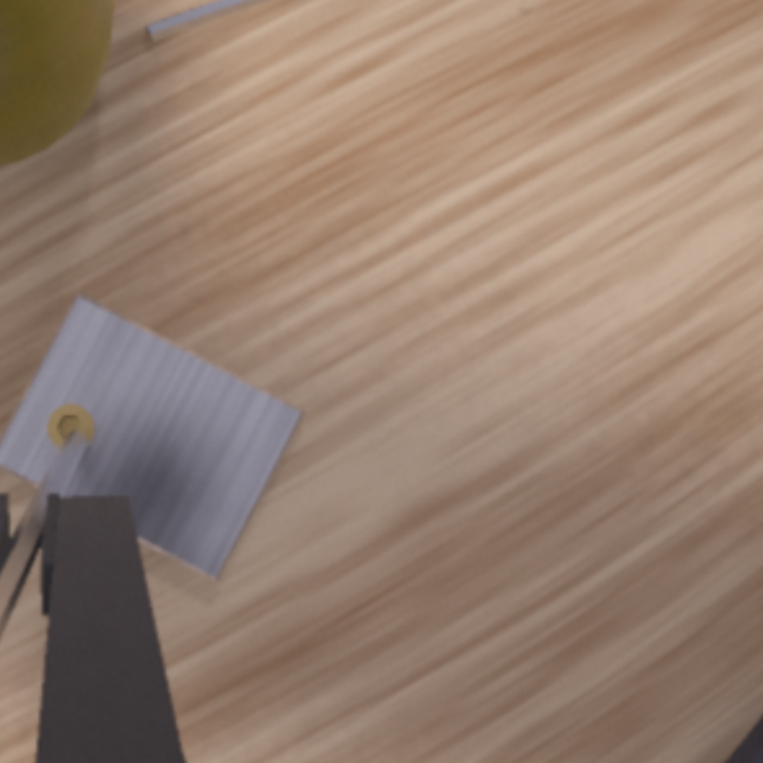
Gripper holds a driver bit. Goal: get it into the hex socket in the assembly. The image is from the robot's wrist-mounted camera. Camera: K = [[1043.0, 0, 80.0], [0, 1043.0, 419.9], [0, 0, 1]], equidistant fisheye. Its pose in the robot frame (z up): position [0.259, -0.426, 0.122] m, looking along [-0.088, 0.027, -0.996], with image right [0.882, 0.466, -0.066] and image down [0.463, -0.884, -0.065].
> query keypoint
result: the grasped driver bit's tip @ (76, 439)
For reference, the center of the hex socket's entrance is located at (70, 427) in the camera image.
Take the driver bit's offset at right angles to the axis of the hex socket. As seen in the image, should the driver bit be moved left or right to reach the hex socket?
Left

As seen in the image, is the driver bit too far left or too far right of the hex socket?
Too far right

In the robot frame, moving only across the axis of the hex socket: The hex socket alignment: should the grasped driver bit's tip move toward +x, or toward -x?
-x

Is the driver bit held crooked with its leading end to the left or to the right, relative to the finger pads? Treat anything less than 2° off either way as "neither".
right

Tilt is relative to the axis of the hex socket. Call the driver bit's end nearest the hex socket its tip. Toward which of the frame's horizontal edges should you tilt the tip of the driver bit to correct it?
Toward the bottom edge

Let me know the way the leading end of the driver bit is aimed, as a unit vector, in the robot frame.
[-0.09, 0.26, -0.96]

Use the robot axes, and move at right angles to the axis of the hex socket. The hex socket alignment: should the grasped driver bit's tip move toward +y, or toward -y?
+y

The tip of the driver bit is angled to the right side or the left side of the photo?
It is angled to the right side.

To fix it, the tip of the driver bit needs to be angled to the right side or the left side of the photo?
It needs to be angled to the left side.

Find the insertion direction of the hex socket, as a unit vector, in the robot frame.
[0.00, 0.00, -1.00]

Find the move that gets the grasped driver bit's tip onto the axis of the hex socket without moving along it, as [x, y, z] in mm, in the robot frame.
[-1.7, 1.1, 0.0]

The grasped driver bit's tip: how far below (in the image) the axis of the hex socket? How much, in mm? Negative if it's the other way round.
2
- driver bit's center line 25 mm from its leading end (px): (52, 488)
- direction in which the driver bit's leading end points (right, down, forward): [0.11, -0.21, 0.97]
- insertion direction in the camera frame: [0.07, 0.06, 1.00]

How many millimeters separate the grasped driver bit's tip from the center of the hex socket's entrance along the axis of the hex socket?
Hard to tell when looking along the axis: probably 0 to 12 mm. A look from the side would help.
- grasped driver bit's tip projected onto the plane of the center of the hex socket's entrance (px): (77, 440)
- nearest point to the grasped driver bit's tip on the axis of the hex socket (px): (69, 426)
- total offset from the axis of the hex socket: 2 mm
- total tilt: 16°
